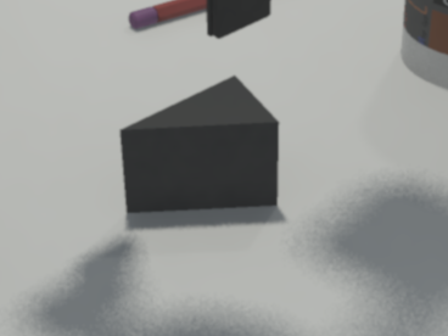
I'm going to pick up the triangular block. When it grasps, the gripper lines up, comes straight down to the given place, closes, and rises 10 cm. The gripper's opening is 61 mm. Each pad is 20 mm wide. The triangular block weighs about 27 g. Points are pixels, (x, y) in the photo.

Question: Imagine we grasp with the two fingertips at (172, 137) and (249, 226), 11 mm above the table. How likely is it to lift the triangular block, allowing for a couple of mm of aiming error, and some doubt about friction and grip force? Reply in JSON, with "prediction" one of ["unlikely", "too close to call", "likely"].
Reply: {"prediction": "likely"}
